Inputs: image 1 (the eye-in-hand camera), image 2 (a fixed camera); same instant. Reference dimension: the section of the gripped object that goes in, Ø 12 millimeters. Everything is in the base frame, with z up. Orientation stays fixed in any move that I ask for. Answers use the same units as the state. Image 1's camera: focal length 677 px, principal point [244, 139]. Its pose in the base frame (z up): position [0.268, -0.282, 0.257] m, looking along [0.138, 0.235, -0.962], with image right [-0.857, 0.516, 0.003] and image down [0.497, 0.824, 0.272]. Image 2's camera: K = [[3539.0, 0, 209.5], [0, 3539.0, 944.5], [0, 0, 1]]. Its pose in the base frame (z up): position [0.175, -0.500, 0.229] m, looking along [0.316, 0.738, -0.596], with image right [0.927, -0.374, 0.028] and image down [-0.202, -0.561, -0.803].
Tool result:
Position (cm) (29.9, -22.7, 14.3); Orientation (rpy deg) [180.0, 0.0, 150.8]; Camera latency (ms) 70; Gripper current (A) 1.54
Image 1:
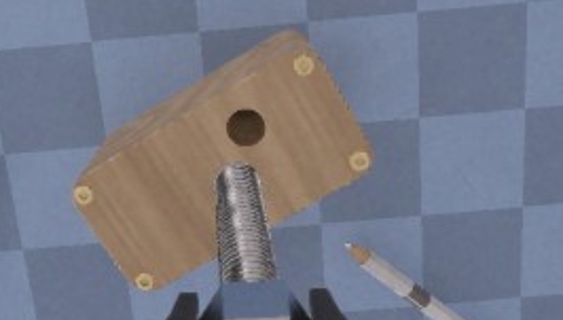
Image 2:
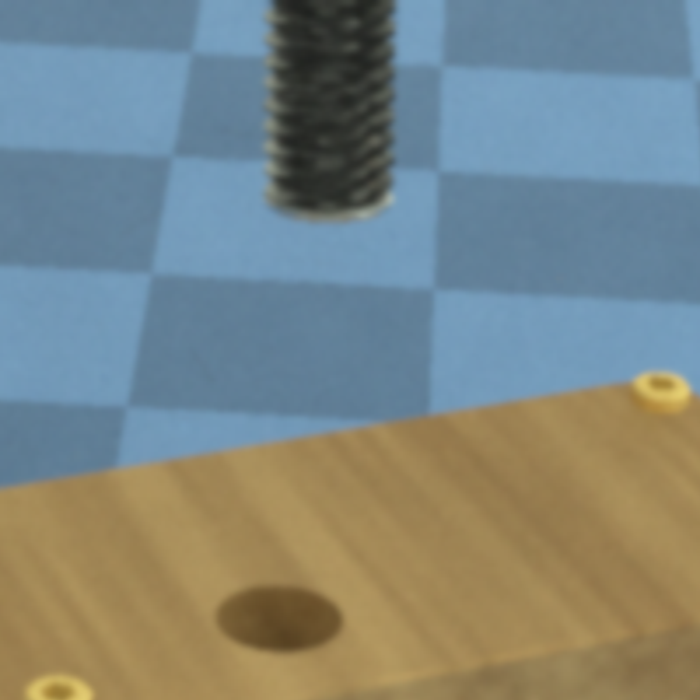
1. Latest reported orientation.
[180.0, 0.0, 150.8]
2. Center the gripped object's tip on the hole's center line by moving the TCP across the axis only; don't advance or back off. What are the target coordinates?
(29.5, -22.9, 14.3)
